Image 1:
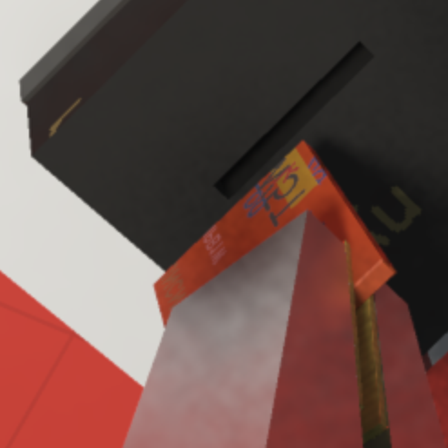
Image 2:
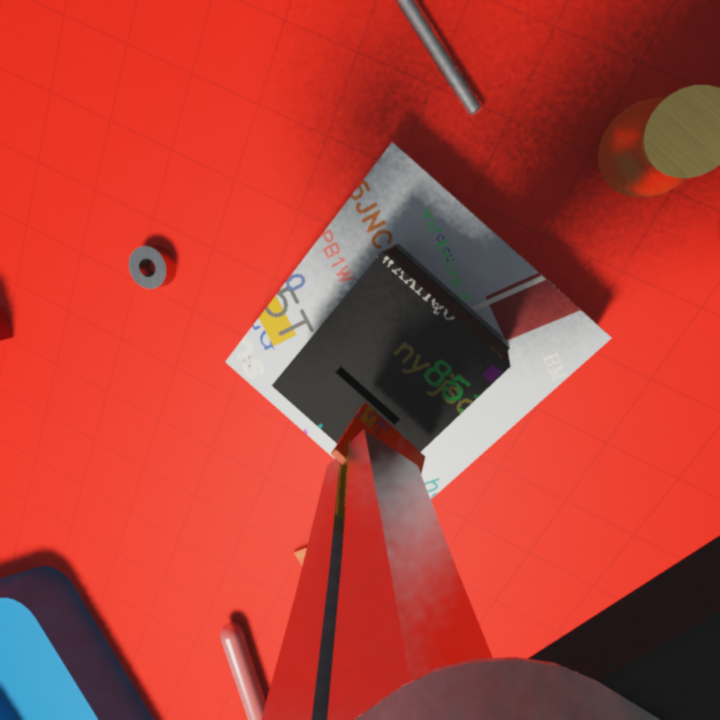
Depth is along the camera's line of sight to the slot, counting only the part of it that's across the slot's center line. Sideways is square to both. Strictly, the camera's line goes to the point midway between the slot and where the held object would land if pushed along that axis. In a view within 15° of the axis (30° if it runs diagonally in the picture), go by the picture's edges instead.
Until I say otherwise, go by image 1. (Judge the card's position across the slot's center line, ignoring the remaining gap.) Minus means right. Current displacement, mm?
11.6 mm
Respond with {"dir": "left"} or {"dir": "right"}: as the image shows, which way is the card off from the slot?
{"dir": "left"}
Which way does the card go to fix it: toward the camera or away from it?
Toward the camera, 3.7 mm.
